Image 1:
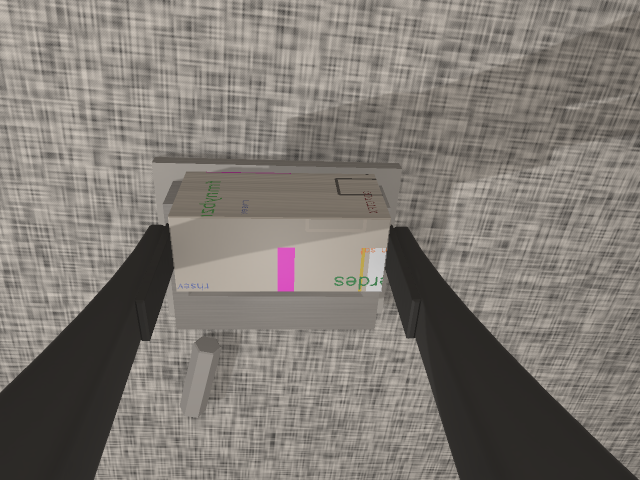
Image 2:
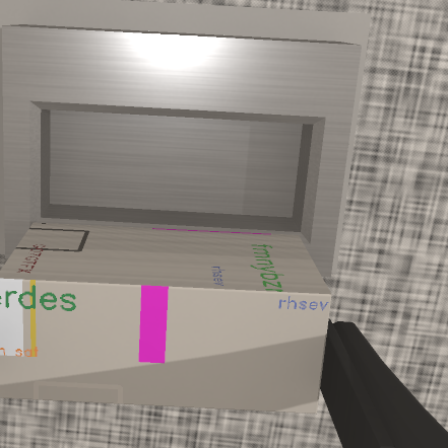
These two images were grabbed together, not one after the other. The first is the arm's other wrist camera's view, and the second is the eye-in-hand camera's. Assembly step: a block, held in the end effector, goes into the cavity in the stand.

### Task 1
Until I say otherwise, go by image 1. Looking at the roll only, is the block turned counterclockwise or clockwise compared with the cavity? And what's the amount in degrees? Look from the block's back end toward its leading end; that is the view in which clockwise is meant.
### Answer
1 degree counterclockwise
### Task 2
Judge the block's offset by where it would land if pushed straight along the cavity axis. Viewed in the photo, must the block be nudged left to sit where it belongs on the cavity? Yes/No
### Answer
Yes
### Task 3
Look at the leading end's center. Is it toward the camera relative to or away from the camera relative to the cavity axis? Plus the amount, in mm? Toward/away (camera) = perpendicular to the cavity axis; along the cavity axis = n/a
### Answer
23.4 mm toward
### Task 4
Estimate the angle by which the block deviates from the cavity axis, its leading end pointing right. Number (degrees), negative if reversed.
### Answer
0
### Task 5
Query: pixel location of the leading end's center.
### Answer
(281, 206)
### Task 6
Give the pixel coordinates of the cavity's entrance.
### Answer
(277, 263)
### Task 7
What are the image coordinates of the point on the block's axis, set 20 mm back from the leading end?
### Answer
(281, 237)
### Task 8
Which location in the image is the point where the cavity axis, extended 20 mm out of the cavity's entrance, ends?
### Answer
(277, 297)
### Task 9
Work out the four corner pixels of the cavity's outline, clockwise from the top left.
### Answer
(188, 230), (365, 233), (358, 292), (194, 291)
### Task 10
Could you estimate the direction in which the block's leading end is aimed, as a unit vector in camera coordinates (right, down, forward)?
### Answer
[-0.06, -0.50, 0.86]
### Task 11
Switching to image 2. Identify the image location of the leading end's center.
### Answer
(163, 278)
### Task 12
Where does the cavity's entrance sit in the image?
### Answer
(173, 174)
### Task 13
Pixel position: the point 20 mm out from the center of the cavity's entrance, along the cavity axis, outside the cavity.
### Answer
(173, 201)
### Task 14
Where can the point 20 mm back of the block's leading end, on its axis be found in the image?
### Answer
(161, 321)
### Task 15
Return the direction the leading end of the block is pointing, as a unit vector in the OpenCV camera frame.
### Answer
[0.02, -0.26, 0.97]
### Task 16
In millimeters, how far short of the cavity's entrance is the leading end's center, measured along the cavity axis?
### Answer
3.0 mm
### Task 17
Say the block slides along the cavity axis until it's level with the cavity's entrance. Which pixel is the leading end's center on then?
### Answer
(163, 272)
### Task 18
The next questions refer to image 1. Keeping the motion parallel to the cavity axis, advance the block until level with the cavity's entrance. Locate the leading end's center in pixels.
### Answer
(281, 202)
